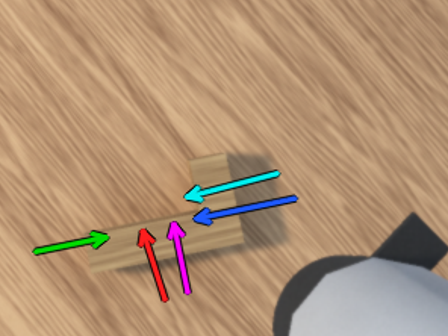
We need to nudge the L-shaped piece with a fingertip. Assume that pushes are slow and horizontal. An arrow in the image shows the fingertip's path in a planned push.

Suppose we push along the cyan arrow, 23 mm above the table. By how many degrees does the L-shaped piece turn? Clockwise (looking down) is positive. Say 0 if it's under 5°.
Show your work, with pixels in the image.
The push goes from [277, 173] to [187, 196].
In the image, it goes mostly left.
The center of mass is at [174, 223].
The push's line passes above the center of mass.
Pushing left, above the center of mass, turns it counterclockwise.
Answer: -15
